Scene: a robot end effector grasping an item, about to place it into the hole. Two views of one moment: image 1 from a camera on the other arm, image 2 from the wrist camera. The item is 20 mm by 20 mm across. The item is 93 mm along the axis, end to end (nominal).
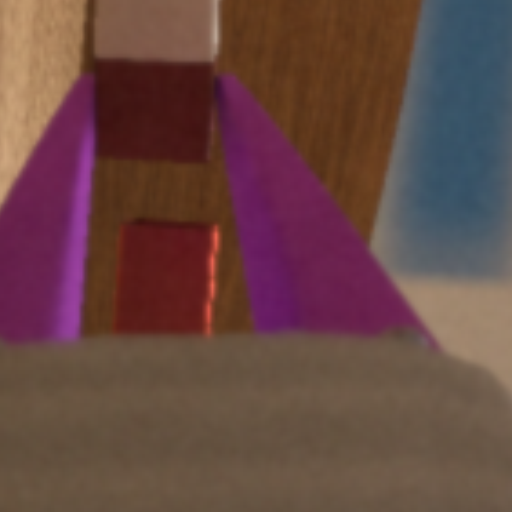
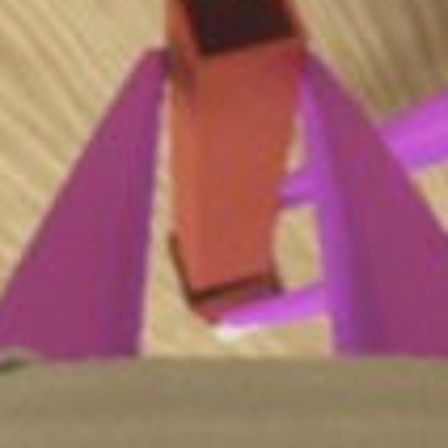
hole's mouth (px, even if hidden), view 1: [156, 143]
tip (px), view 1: [170, 224]
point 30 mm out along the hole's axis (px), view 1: [152, 267]
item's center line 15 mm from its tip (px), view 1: [165, 291]
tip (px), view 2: [220, 245]
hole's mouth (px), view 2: [216, 257]
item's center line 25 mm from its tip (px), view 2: [223, 199]
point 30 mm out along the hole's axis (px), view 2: [181, 220]
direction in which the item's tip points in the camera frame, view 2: [-0.03, 0.62, 0.78]
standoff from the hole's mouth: 16.8 mm
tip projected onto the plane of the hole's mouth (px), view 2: [237, 264]
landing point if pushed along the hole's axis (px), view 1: [173, 151]
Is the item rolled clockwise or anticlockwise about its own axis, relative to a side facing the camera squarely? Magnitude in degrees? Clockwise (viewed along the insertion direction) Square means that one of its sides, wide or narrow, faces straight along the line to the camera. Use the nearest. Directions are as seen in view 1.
4.0 degrees anticlockwise
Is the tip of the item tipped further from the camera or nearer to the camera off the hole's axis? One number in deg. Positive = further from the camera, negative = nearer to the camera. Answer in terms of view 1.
18.0
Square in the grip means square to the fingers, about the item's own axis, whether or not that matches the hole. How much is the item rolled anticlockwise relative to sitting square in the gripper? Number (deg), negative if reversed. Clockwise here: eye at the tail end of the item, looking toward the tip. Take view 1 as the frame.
17.3
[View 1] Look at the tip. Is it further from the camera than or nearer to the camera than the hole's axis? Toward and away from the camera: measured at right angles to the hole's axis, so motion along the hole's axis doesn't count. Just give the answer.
nearer
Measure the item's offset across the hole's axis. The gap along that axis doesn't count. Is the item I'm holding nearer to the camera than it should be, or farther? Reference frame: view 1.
It's nearer than it should be.
